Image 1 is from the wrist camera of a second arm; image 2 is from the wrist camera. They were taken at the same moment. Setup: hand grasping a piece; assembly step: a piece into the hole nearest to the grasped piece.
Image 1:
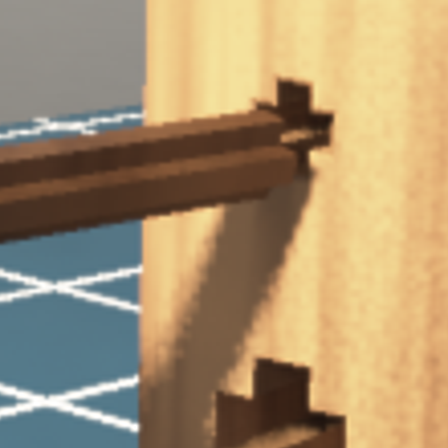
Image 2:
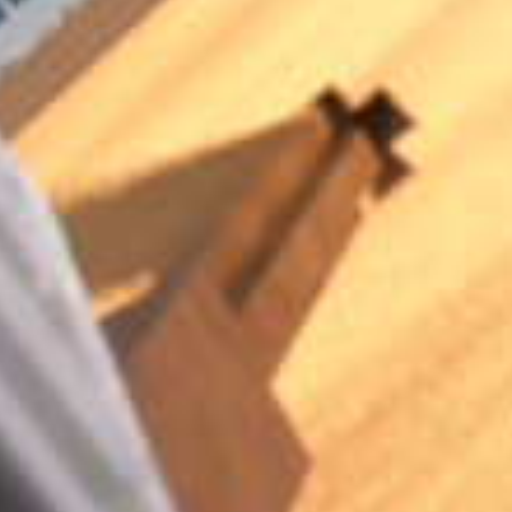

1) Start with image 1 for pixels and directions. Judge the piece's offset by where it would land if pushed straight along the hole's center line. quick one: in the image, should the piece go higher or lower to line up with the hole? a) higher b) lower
a
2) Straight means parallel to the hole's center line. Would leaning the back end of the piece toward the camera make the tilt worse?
No
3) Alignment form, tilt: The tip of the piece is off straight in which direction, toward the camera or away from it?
The tip is off straight by 10° toward the camera.
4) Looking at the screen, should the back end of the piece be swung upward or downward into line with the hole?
downward
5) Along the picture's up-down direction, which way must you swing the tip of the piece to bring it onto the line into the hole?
Upward
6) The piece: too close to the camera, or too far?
Too far
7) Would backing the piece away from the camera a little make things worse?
Yes
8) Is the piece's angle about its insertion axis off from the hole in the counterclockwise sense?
No.
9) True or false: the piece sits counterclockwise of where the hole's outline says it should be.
False.
